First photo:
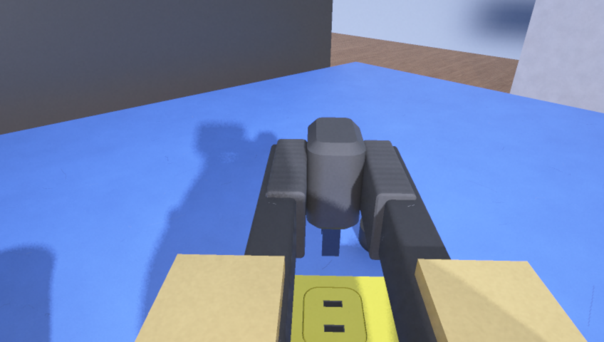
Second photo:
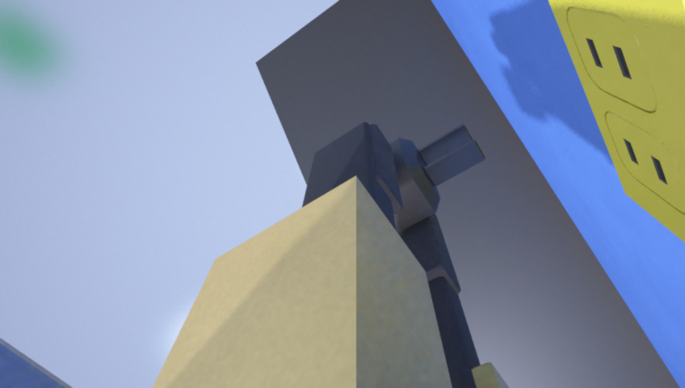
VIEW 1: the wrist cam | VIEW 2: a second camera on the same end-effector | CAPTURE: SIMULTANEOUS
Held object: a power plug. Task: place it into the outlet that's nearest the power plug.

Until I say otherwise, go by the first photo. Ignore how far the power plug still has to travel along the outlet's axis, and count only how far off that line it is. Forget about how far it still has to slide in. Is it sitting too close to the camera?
No
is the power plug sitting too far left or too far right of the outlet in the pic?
too far left
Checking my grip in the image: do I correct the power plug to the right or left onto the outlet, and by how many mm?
Right, 3.2 mm
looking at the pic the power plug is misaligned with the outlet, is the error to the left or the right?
to the left
